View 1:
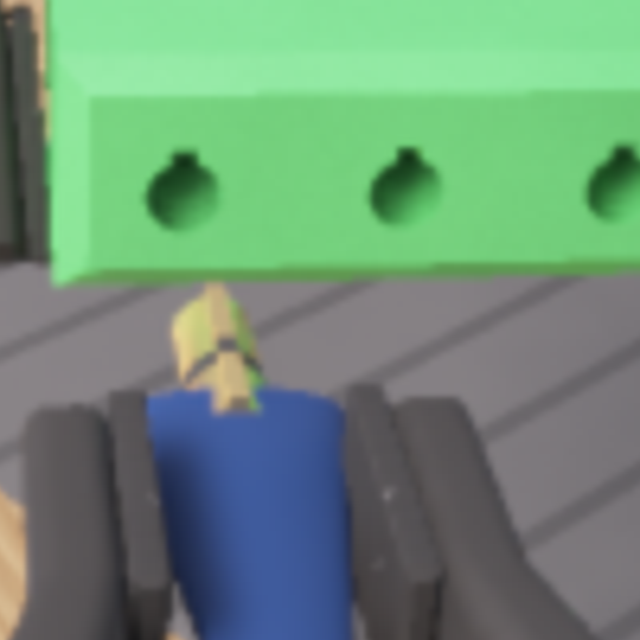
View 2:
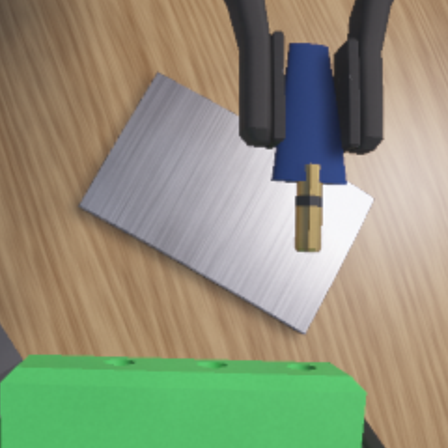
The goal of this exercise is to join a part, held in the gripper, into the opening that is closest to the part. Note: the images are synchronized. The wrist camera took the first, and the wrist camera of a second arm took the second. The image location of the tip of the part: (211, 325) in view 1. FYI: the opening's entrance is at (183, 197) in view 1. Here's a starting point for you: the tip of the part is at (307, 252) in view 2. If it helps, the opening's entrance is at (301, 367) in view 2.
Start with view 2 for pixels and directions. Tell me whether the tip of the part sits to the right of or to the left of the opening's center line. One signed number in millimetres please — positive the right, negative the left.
0
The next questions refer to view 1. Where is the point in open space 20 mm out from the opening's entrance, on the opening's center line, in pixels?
(210, 322)
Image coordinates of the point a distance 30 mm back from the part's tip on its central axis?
(265, 582)
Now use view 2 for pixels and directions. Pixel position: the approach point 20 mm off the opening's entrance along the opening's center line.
(307, 255)
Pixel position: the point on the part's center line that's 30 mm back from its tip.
(309, 86)
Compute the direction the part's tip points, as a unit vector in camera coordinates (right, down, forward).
[-0.02, 0.99, 0.16]
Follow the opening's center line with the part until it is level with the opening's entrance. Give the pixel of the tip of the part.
(301, 367)
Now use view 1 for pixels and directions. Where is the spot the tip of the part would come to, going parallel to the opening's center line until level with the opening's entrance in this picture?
(183, 197)
